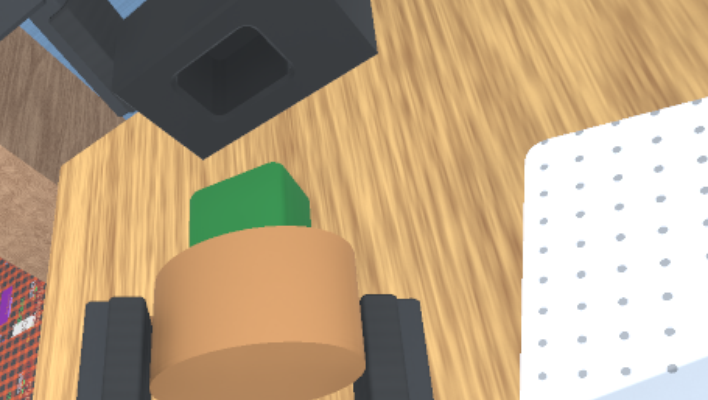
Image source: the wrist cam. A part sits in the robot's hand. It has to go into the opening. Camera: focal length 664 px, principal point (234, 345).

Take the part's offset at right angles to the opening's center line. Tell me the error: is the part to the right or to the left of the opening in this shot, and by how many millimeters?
To the right, 3.0 millimeters
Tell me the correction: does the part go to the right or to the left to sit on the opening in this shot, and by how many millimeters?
To the left, 3.0 millimeters
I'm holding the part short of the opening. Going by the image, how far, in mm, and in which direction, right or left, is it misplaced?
3.0 mm, right
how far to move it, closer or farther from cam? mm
closer, 5.7 mm
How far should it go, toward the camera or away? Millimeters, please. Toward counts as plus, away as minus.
+5.7 mm
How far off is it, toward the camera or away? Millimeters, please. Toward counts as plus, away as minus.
-5.7 mm
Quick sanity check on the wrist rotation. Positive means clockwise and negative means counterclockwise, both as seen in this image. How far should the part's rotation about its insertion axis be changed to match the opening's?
-10°
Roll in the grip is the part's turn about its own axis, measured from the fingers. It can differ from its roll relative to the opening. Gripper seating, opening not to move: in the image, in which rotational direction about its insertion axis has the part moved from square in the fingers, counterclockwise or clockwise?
Counterclockwise
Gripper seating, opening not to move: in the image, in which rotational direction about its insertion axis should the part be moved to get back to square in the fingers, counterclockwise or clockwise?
Clockwise
